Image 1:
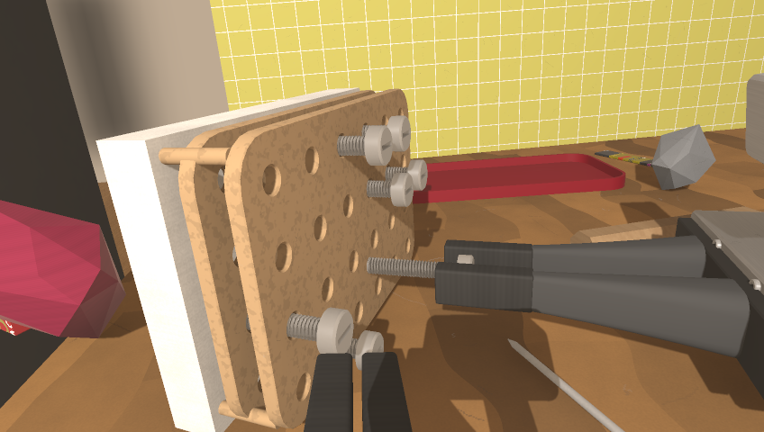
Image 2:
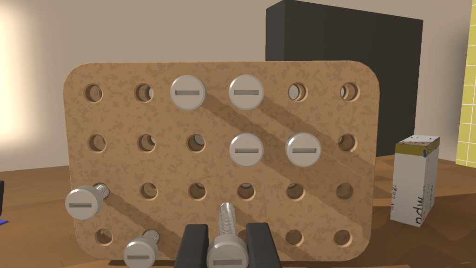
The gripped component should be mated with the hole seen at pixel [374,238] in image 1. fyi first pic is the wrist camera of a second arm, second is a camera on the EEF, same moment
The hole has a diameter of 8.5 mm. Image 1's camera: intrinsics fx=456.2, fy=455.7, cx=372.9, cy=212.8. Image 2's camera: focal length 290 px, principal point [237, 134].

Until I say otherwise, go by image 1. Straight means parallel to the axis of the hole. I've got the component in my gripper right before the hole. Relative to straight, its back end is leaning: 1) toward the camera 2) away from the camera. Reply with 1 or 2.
2
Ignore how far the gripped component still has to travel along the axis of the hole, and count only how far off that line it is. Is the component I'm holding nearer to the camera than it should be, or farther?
It's nearer than it should be.
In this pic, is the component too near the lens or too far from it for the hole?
Too near
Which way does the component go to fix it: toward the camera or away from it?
Away from the camera, 5.0 mm.
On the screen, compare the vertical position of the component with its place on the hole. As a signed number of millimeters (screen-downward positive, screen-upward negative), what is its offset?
+12.6 mm
